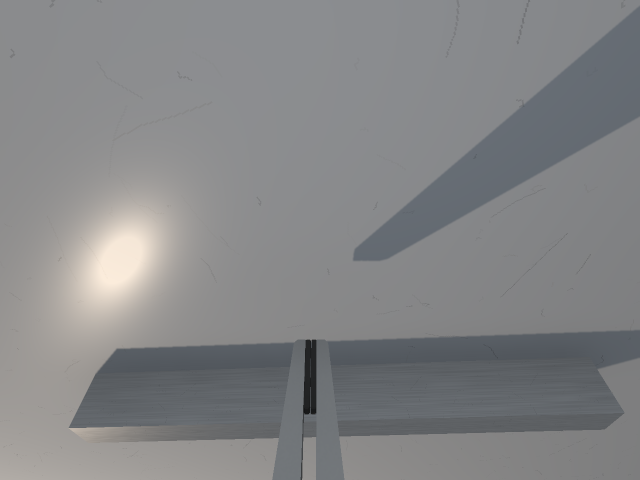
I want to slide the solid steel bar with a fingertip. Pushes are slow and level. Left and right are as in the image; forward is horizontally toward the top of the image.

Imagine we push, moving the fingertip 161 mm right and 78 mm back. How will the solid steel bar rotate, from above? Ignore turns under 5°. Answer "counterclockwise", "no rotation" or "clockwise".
clockwise

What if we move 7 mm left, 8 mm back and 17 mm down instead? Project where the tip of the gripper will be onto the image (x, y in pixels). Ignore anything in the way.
(294, 317)

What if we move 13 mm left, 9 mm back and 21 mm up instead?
(274, 411)

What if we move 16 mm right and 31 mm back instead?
(350, 382)

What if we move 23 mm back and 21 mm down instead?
(312, 329)
